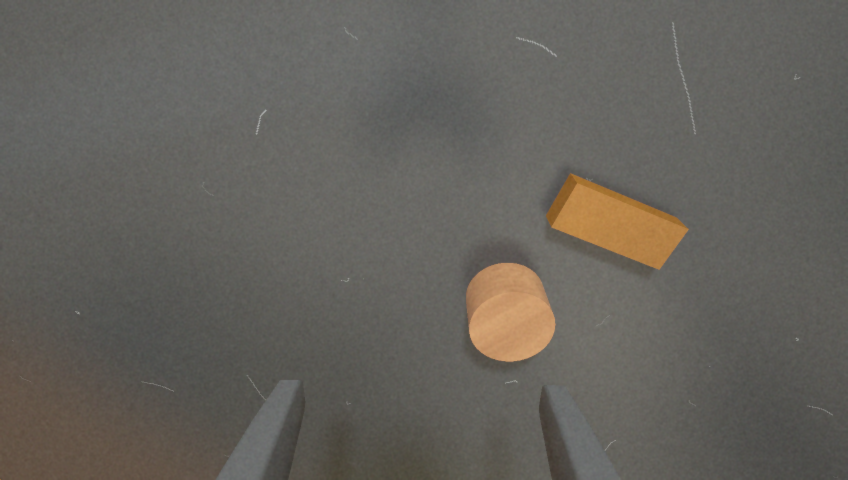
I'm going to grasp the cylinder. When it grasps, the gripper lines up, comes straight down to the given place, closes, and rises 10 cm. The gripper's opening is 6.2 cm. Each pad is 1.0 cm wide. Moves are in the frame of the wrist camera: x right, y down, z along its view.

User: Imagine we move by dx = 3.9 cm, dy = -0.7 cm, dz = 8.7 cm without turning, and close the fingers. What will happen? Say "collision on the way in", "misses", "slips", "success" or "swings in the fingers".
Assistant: success
